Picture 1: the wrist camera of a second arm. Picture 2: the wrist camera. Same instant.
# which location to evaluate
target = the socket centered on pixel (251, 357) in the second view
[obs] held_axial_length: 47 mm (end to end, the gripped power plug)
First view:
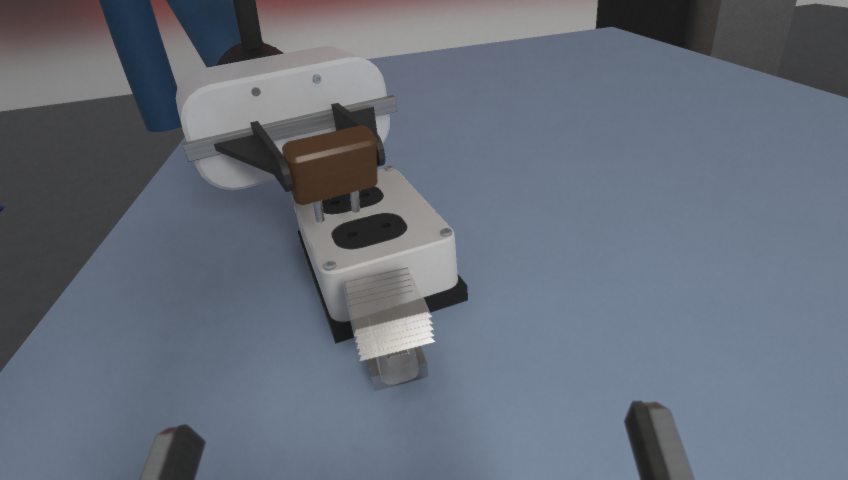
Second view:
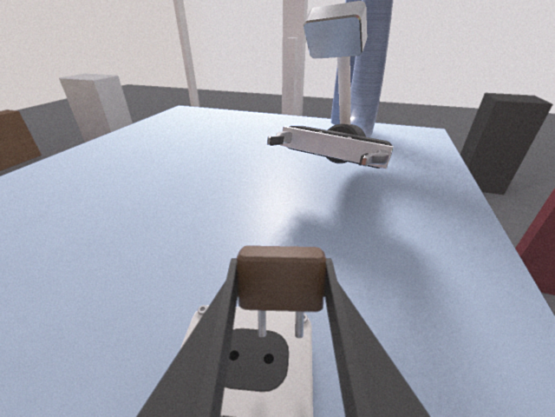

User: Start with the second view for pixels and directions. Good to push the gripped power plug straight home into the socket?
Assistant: No. Swing the gripped power plug's tail end 18° towards the camera, pivoting on its tip. Roll it 3° clockwise, as seen from its tail end. Move the gripped power plug 15.9 mm left and 1.6 mm towards the camera. Then slide it straight in.
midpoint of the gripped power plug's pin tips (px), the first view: (338, 215)
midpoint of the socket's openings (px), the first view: (369, 229)
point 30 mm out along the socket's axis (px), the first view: (360, 179)
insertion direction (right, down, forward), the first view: [0.10, 0.85, 0.52]
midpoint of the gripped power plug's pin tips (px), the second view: (280, 335)
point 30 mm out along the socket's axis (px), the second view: (247, 324)
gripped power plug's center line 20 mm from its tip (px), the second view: (280, 301)
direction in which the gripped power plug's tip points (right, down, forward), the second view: [-0.01, 0.96, 0.27]
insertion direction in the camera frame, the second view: [0.00, 0.83, 0.56]
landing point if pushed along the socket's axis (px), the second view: (280, 351)
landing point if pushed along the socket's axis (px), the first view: (343, 240)
